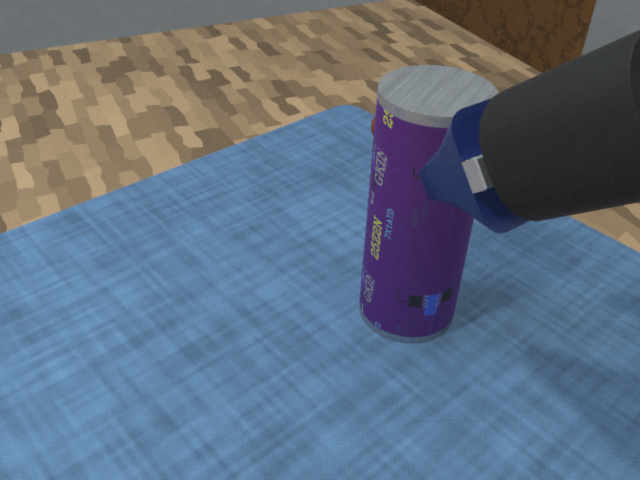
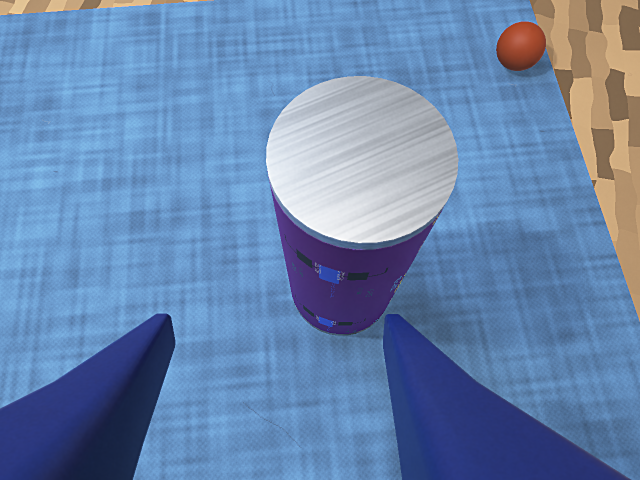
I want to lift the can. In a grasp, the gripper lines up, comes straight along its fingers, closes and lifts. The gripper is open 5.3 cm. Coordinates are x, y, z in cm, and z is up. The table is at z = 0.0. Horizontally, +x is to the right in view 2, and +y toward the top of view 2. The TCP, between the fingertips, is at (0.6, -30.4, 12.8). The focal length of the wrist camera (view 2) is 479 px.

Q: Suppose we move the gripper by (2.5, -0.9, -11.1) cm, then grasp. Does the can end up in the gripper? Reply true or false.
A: false

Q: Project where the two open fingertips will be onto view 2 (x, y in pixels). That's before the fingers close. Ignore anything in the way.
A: (293, 394) and (408, 395)

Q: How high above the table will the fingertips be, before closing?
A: 1.7 cm

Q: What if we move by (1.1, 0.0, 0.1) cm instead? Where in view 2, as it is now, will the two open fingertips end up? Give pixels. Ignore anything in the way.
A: (215, 328) and (427, 328)

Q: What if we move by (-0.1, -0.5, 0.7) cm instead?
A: (159, 342) and (385, 343)

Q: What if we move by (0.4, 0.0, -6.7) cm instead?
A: (231, 362) and (370, 362)

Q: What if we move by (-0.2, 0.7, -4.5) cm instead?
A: (205, 334) and (359, 334)

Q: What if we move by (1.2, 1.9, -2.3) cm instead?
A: (239, 283) and (410, 283)

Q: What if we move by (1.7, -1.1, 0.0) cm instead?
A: (240, 372) and (457, 372)

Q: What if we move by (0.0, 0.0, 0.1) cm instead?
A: (172, 328) and (384, 329)

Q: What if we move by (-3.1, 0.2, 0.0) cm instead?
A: (52, 319) and (261, 319)
